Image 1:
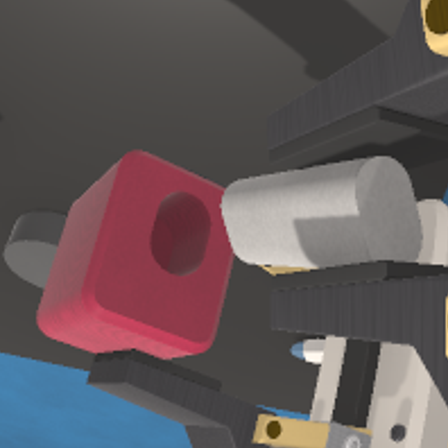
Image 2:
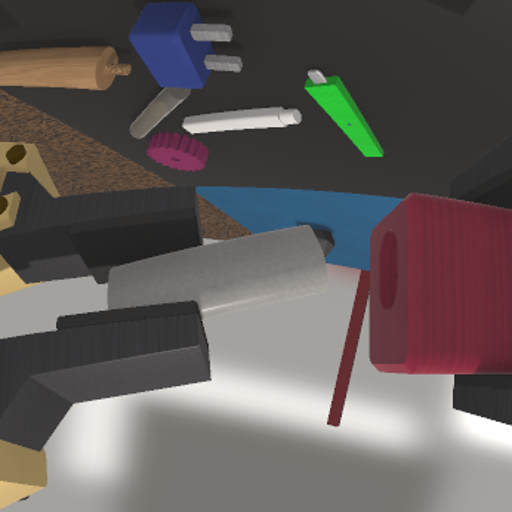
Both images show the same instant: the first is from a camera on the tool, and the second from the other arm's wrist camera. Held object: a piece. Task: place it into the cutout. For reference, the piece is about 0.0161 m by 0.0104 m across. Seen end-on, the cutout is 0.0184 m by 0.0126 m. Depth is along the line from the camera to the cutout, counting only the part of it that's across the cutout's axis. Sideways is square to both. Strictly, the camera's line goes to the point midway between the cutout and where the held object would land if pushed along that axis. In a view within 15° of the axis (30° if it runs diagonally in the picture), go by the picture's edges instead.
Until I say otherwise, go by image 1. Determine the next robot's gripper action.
Swing the piece's back end 10 deg up in the image and 10 deg away from the camera, pivoting on its leading end. Twist it 40 deg clockwise, as seen from its back end. Move the piece 4 mm up in the image and 4 mm toward the camera. Then guide it straight in.

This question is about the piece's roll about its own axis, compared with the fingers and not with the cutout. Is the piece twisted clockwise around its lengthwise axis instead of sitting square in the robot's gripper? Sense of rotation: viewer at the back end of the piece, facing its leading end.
No
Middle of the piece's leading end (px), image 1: [250, 221]
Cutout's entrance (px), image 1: [181, 232]
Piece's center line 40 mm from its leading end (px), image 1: [387, 215]
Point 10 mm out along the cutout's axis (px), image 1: [204, 220]
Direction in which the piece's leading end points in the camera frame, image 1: [-0.26, -0.09, 0.96]
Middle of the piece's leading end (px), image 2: [316, 257]
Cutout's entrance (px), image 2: [387, 270]
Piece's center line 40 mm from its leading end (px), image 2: [119, 301]
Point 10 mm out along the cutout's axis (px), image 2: [344, 267]
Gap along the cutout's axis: 17 mm
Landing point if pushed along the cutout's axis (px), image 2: [397, 263]
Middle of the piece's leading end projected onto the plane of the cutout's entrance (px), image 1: [206, 242]

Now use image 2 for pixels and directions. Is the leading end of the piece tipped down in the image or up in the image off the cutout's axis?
Up

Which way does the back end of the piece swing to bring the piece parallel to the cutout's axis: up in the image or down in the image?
Up
